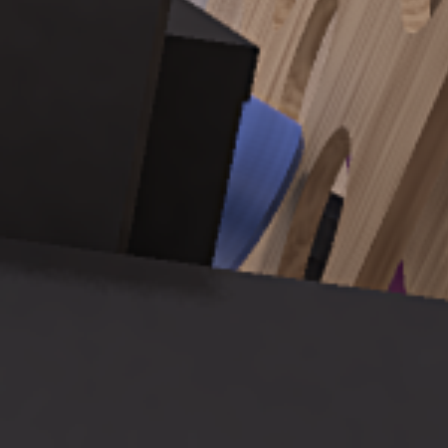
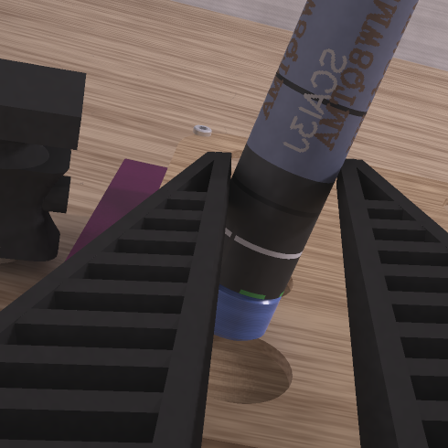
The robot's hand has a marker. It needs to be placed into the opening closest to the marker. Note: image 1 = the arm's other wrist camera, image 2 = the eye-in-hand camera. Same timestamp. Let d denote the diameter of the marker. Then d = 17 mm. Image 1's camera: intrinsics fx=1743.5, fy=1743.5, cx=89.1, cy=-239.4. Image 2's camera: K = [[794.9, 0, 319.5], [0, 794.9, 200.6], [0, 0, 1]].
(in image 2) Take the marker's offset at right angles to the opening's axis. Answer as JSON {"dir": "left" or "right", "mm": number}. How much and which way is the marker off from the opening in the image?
{"dir": "left", "mm": 4.0}

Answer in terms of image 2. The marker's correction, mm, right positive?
4.0 mm

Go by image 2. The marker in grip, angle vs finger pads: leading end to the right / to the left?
left

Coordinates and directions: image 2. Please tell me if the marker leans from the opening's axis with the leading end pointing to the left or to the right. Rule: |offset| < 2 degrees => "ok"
left

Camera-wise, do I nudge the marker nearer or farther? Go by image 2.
nearer

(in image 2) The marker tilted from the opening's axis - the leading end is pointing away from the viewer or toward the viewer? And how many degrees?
toward, 6 degrees

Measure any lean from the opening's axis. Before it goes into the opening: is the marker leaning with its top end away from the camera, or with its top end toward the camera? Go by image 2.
away
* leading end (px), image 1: [264, 206]
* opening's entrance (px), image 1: [308, 240]
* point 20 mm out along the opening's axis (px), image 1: [99, 166]
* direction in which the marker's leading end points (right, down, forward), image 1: [0.86, 0.51, -0.05]
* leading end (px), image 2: [221, 317]
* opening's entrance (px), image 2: [233, 364]
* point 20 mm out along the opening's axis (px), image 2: [257, 266]
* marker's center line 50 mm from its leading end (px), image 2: [331, 70]
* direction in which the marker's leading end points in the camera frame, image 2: [-0.40, 0.88, 0.25]
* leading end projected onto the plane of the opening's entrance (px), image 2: [218, 331]
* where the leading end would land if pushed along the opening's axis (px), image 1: [294, 216]
